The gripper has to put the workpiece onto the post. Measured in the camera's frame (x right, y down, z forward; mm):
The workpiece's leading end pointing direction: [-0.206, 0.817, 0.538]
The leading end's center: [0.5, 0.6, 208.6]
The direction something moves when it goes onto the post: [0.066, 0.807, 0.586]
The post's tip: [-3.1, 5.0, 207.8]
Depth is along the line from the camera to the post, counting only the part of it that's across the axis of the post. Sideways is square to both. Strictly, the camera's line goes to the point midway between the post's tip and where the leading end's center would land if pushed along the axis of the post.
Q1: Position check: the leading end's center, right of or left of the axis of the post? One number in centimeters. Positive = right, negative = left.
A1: 0.40

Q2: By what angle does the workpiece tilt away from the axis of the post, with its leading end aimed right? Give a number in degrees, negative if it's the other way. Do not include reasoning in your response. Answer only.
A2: -16

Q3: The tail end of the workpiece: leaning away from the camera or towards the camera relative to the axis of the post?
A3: away

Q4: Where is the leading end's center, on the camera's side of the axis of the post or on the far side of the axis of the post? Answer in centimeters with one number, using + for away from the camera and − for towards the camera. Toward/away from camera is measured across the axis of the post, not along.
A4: 0.30
